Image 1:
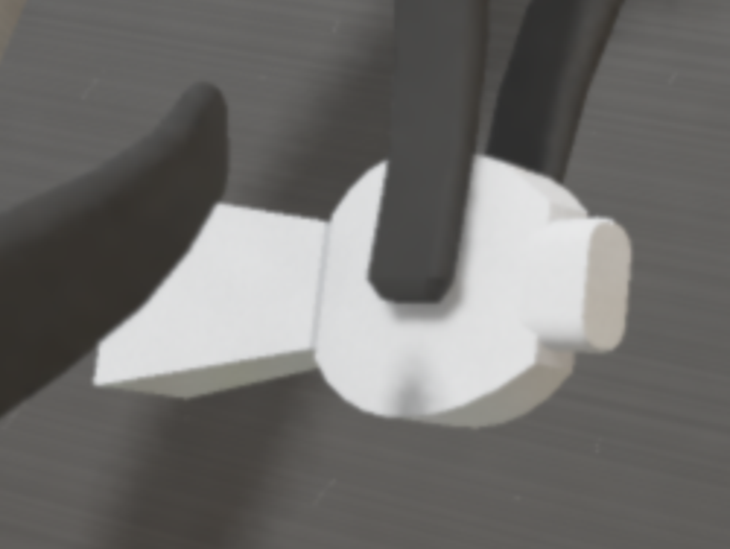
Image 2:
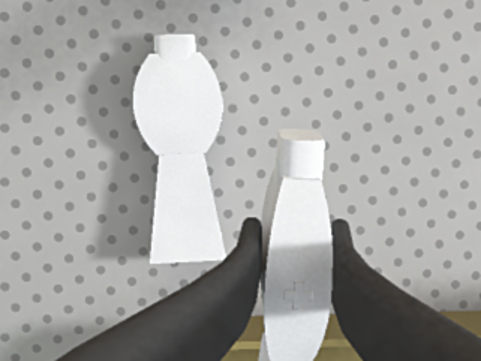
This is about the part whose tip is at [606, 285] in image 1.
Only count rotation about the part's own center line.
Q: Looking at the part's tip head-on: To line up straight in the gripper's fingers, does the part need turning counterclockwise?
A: No
